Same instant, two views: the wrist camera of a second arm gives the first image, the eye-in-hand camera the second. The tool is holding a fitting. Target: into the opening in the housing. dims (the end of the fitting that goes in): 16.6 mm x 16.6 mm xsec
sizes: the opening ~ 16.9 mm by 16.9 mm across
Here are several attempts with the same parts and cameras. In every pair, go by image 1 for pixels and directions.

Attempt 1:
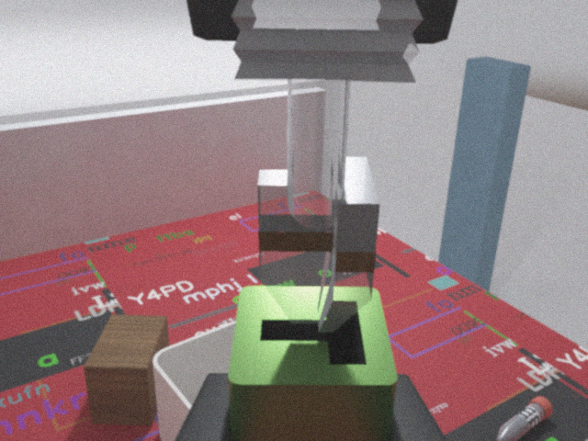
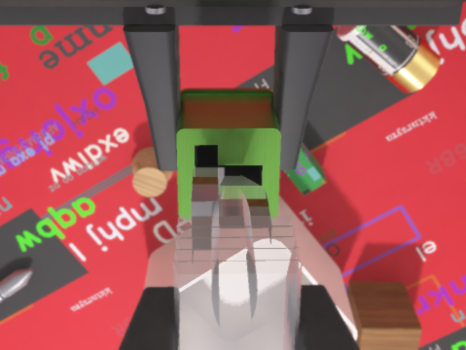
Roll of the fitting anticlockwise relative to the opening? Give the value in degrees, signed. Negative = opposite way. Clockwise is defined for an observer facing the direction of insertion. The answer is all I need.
0.0
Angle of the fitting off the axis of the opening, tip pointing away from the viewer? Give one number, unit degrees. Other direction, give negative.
0.0
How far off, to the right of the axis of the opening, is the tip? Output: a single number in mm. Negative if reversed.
0
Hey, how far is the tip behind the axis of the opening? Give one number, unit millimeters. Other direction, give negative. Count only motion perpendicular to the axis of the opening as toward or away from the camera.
0
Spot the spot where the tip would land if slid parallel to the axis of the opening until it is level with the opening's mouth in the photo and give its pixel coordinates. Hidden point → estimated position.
(311, 330)

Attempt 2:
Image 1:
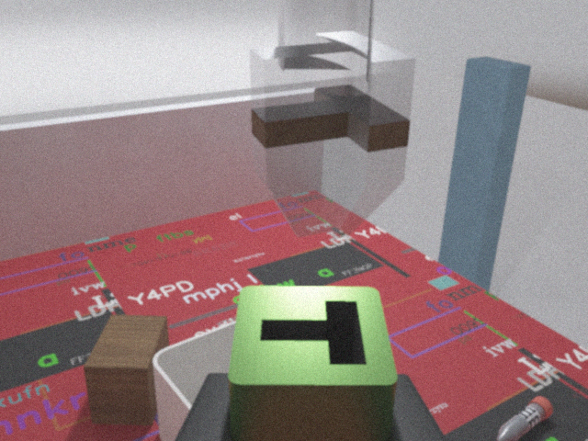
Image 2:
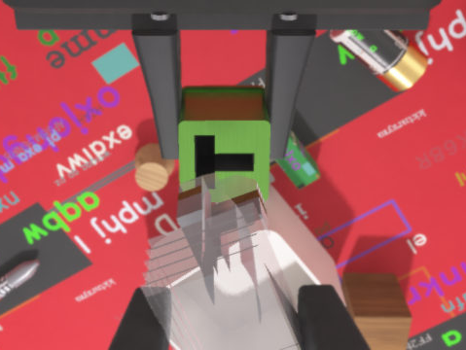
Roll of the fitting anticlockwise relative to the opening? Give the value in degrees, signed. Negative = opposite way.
21.1
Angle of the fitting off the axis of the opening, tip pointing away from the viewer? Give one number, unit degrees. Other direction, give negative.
0.9
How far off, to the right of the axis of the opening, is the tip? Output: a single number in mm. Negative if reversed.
0
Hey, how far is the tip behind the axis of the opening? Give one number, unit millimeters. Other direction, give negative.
-5
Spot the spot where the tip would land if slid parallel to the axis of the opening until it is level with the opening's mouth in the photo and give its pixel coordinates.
(313, 350)

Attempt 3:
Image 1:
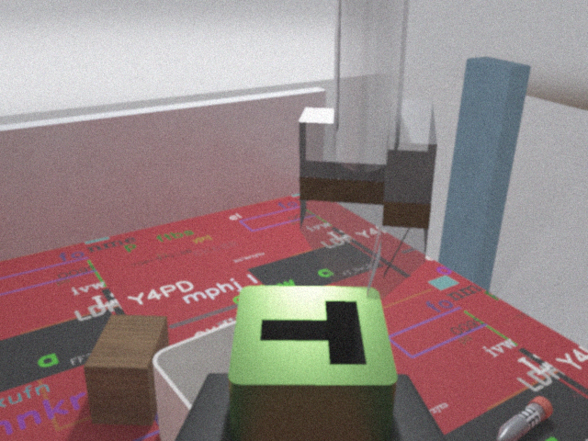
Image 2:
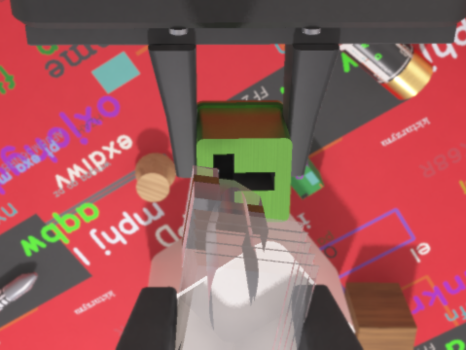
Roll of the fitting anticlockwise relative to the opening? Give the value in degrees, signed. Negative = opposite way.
-9.8
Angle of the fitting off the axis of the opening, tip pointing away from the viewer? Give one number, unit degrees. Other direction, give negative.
0.8
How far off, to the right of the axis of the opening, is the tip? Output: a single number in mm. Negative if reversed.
7
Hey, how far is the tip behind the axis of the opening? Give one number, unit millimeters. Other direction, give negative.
-6
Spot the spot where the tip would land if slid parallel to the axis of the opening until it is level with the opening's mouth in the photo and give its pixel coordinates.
(354, 358)

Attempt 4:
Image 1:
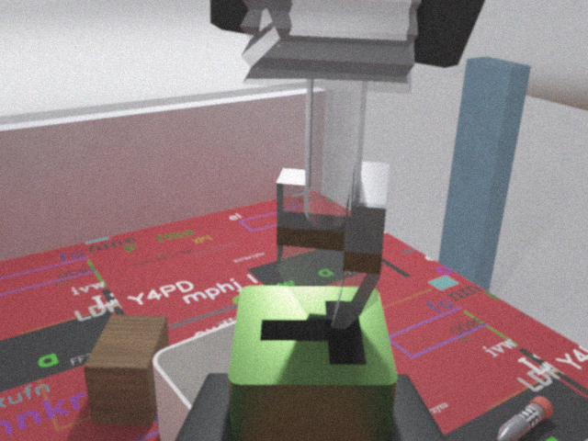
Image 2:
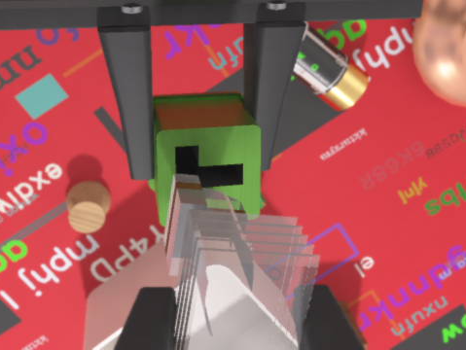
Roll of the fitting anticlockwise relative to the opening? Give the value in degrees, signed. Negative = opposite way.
-9.7
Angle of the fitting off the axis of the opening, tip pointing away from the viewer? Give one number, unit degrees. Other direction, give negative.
0.0
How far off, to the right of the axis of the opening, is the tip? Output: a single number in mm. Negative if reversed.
3
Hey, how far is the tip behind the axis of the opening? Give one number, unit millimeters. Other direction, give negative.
4
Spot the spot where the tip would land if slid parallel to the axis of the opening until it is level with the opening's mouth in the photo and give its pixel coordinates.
(327, 316)

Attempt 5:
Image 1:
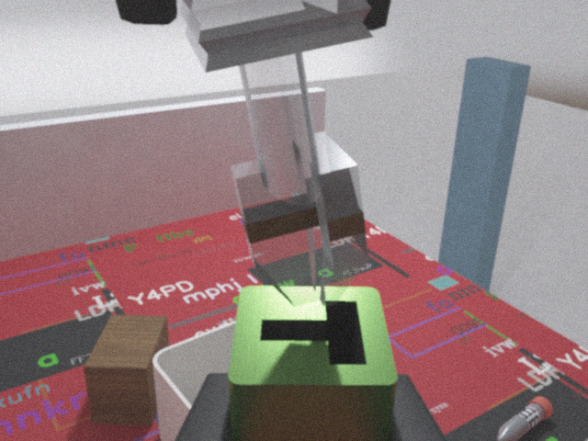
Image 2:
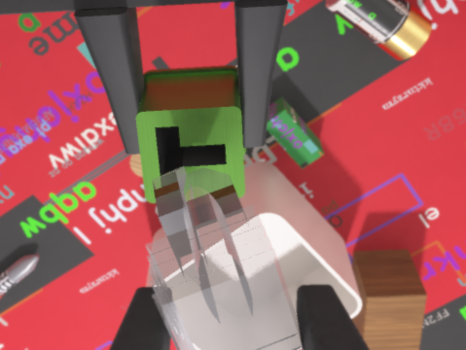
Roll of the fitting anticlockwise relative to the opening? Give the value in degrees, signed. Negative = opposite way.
13.9
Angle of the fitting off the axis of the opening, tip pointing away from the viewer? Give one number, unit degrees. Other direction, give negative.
0.0
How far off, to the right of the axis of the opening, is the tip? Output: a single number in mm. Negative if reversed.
0
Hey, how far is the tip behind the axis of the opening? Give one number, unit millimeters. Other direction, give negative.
3
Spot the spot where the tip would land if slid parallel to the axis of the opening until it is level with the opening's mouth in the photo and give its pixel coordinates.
(311, 317)
